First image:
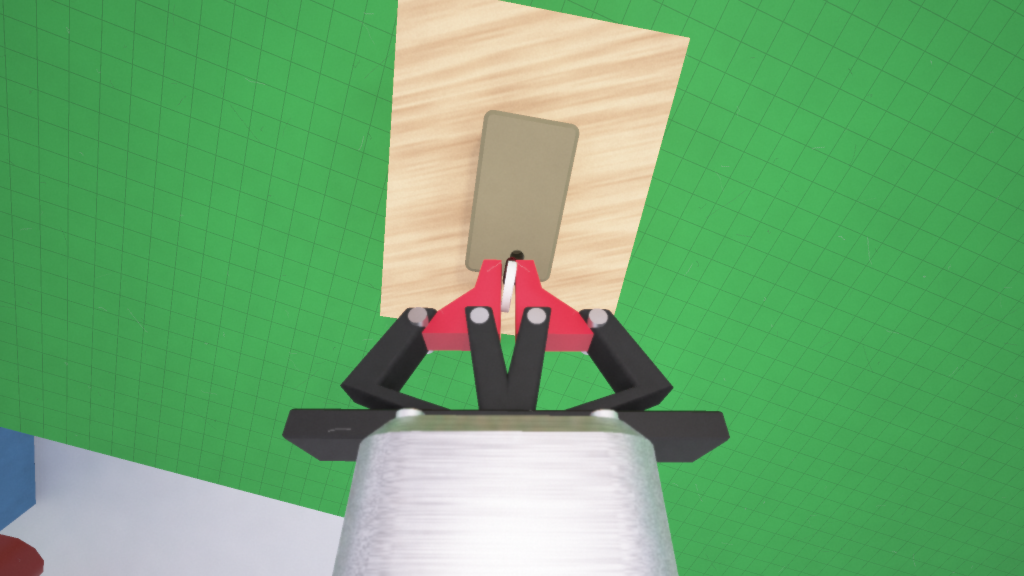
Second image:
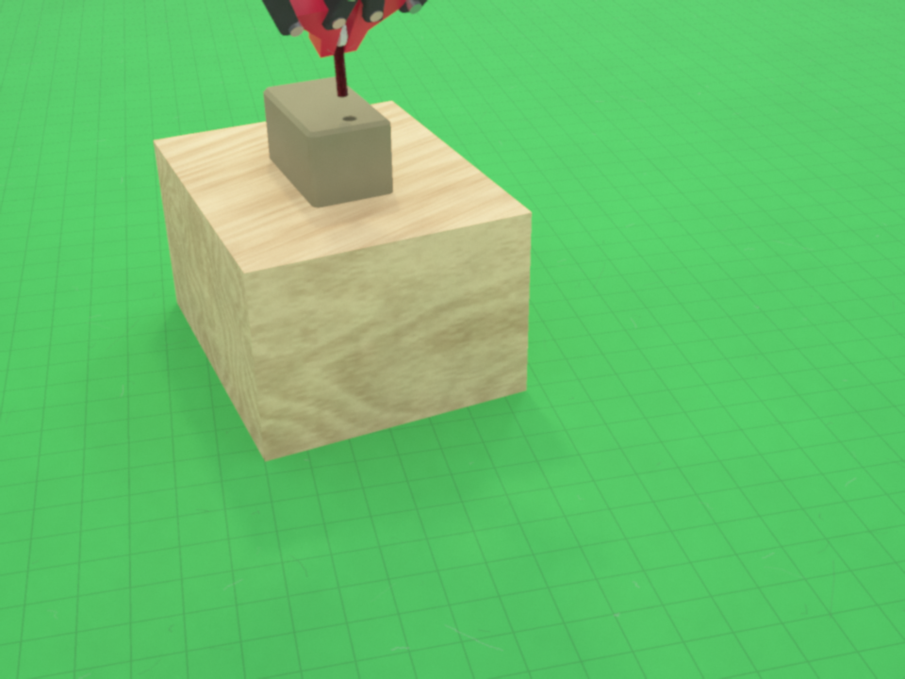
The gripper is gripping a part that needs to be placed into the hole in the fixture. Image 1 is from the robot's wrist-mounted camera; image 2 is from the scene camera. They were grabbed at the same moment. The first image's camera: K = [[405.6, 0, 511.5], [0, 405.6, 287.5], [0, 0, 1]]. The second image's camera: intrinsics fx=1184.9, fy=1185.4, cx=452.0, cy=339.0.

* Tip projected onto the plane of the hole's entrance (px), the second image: [344, 119]
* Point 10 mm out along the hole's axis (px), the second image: [348, 90]
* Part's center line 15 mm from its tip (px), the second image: [338, 53]
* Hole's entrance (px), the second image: [349, 118]
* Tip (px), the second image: [342, 95]
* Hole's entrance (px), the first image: [517, 257]
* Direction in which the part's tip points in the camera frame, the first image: [0.04, -0.35, 0.94]
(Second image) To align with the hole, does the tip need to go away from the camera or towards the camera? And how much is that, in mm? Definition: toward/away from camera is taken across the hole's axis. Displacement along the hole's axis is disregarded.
Away, 0.4 mm
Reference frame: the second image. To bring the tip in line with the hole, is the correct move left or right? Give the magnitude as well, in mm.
Right, 2.0 mm
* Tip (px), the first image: [511, 262]
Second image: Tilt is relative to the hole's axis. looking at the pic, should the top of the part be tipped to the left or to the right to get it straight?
right
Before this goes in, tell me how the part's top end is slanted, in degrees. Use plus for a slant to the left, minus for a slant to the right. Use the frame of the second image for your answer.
+2°
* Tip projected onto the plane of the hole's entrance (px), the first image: [511, 255]
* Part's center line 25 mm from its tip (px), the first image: [508, 288]
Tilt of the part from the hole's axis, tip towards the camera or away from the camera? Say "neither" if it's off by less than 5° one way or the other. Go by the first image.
neither
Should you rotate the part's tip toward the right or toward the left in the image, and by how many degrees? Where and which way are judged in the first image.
Toward the left, 2°
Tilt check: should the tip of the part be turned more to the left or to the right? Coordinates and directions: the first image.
left
